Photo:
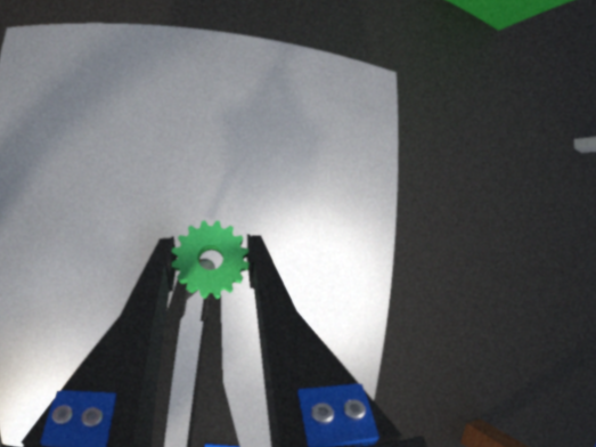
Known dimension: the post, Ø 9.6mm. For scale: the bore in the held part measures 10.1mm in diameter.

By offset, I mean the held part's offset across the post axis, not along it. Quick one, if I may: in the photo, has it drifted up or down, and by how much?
Up, 1 mm

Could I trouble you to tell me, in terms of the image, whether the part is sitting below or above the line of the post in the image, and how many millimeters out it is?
Above, 1 mm

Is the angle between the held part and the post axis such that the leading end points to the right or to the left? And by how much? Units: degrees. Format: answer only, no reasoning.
Right, 11.3°

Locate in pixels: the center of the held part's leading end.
(211, 262)

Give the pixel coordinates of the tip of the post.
(205, 268)

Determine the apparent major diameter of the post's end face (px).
16 px

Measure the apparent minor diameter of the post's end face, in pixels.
15 px

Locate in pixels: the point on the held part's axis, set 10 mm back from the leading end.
(210, 257)

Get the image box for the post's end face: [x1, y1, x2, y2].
[197, 260, 213, 275]

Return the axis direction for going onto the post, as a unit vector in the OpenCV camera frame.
[-0.23, 0.17, 0.96]

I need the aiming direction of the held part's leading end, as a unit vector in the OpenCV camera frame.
[-0.03, 0.16, 0.99]

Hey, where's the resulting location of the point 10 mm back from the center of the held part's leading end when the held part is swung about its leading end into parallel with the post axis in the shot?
(215, 257)

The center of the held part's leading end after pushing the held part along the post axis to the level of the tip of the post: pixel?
(208, 265)
